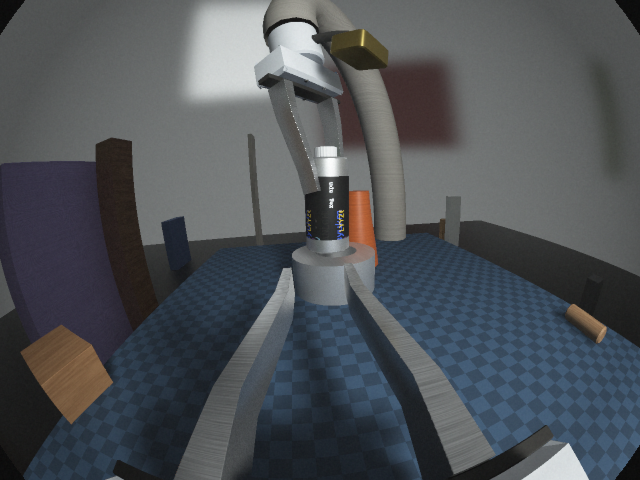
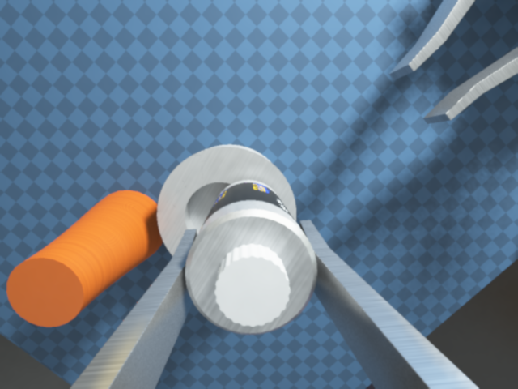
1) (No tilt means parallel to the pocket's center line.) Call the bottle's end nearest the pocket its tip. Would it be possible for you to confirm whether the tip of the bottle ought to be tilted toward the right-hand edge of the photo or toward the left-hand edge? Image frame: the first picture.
It ought to be tilted toward the right-hand edge.

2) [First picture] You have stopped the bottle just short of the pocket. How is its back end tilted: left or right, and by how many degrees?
Right, 2°

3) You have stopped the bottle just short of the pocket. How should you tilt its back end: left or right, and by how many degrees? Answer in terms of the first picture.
Left, 2°

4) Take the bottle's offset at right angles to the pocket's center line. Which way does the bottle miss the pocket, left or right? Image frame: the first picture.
left

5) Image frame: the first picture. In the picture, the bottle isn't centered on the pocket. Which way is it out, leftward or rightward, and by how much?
Leftward, 9.8 mm

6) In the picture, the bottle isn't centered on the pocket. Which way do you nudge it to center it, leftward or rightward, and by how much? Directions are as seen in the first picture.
Rightward, 9.8 mm

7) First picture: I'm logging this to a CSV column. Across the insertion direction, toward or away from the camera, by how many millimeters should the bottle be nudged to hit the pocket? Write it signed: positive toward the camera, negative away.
-19.1

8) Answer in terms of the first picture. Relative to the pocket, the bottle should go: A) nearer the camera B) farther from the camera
B
